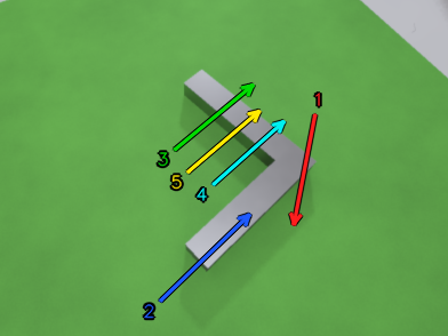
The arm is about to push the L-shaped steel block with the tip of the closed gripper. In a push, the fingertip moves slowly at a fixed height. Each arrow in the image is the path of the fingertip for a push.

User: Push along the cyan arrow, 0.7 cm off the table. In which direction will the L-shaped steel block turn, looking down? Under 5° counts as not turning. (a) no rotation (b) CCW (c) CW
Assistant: a
